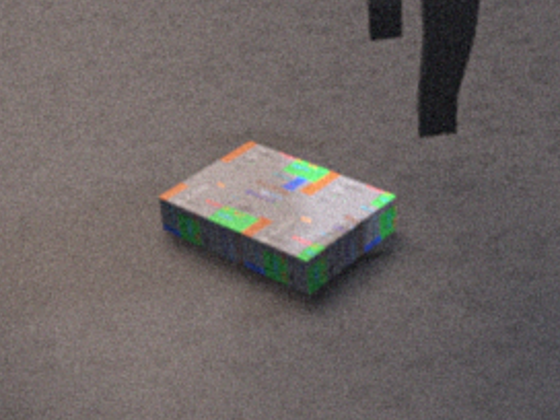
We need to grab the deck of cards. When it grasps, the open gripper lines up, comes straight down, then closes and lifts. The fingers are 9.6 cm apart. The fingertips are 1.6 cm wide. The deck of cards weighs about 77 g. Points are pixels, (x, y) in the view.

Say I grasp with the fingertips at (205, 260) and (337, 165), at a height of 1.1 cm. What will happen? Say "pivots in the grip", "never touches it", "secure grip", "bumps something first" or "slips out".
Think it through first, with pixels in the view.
Way in: clear.
The fingers overlap it by 0.7 cm from their tips.
Width at the pads: 6.2 cm
Once gripped, the pads press on it head-on.
Weight: about 77 g
Center of mass: (277, 212), 0.1 cm horizontally from the middle of where it's gripped
The pads can hold that.
Answer: secure grip
